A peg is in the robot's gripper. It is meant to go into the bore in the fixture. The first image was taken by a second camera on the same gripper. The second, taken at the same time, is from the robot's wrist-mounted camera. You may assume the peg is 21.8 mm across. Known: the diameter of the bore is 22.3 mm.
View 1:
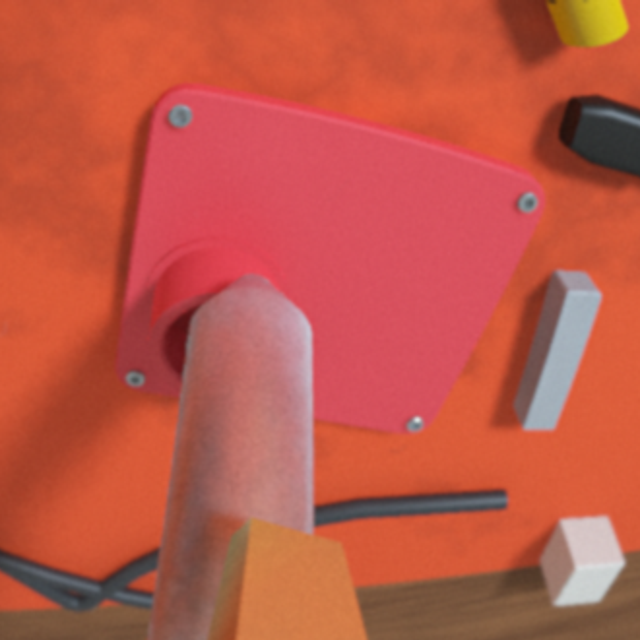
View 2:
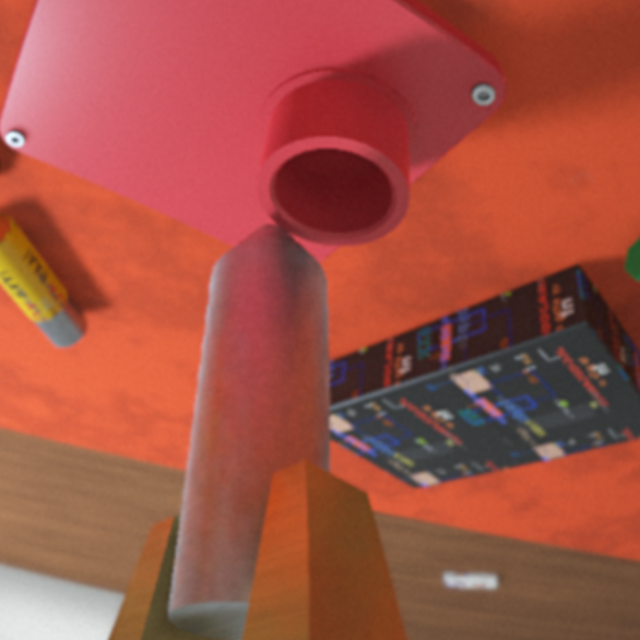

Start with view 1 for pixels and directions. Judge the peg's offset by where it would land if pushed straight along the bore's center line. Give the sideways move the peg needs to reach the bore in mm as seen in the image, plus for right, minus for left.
-7.4 mm

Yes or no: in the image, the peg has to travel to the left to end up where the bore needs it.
Yes

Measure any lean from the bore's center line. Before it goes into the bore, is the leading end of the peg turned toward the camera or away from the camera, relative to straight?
toward

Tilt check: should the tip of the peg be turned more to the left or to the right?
left

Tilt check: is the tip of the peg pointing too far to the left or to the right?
right

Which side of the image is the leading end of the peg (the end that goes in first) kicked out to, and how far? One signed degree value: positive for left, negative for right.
-4°

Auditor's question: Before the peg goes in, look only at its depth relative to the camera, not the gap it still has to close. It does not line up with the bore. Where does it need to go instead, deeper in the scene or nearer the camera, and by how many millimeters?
Deeper in the scene, 15.6 mm

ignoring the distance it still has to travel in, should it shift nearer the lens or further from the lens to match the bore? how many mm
further from the lens, 15.6 mm
